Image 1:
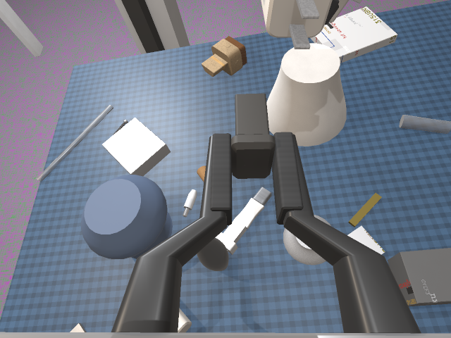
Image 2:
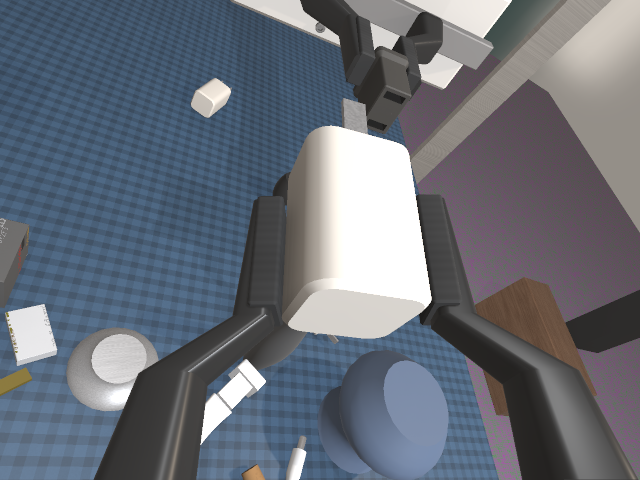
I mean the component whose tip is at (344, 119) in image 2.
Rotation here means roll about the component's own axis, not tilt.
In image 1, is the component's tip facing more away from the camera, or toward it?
toward

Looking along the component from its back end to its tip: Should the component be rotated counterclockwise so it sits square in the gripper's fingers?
yes
